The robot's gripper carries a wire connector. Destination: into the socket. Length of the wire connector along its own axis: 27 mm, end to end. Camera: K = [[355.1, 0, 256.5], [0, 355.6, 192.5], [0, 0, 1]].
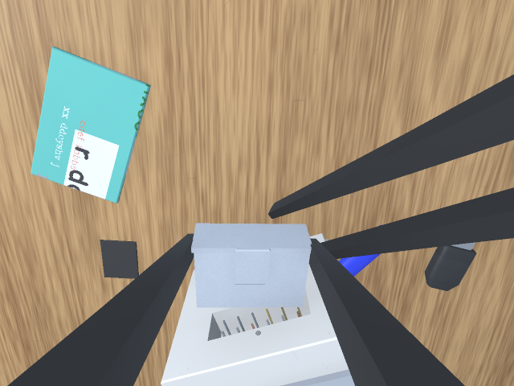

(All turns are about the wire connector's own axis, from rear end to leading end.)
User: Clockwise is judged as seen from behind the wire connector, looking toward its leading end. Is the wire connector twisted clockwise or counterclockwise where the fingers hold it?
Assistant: Counterclockwise

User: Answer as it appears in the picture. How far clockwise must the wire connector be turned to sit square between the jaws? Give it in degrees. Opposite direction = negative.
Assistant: 3

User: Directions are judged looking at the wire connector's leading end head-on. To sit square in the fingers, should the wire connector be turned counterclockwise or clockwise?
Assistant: Counterclockwise
